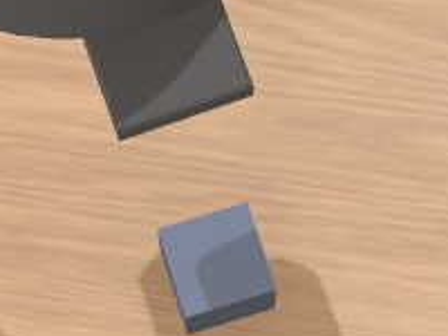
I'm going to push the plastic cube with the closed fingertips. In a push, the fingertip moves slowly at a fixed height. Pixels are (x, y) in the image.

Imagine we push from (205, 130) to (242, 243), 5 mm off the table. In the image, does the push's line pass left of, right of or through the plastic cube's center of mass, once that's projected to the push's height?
Right of it

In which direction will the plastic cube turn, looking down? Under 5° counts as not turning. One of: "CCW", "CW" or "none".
CW
